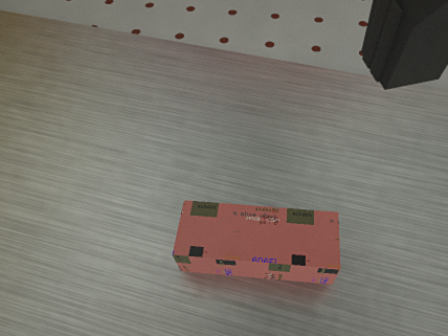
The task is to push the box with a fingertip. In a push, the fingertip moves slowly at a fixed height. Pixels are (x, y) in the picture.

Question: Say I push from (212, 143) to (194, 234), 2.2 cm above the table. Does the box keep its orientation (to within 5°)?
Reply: No
